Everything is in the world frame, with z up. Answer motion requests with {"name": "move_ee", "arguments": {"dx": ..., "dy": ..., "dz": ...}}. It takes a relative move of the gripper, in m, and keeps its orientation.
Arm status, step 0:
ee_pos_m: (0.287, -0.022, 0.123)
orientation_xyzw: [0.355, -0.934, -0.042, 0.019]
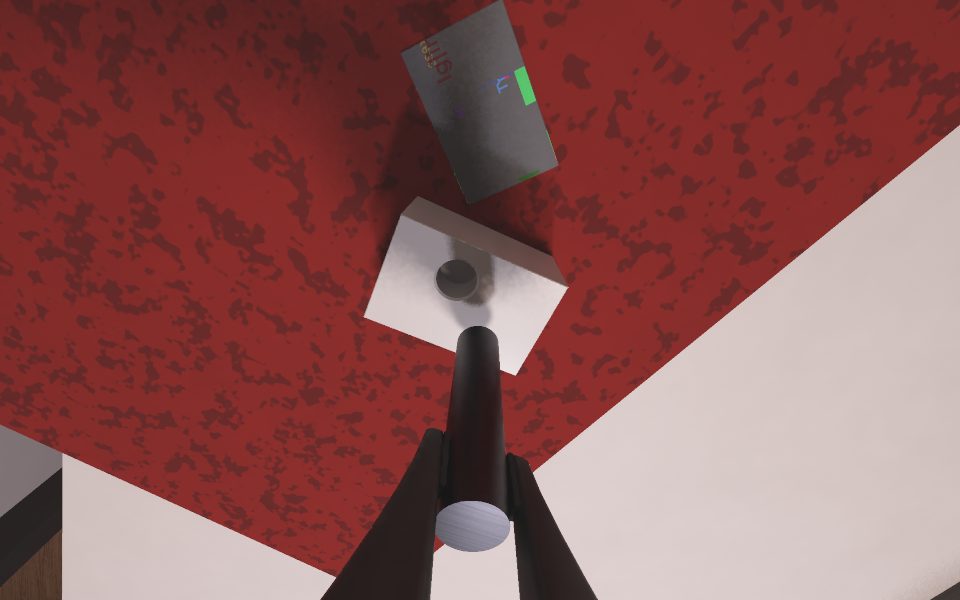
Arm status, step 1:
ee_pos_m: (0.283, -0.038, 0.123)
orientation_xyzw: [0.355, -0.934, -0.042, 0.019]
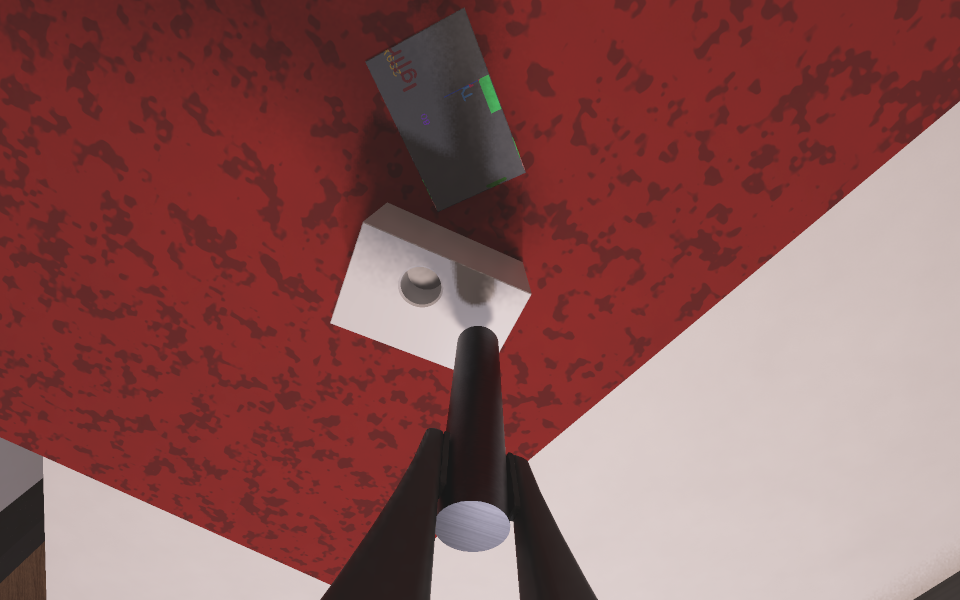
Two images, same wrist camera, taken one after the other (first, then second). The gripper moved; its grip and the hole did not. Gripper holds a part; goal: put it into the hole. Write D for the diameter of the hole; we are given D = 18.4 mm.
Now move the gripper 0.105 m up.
{"name": "move_ee", "arguments": {"dx": 0.000, "dy": 0.000, "dz": 0.105}}
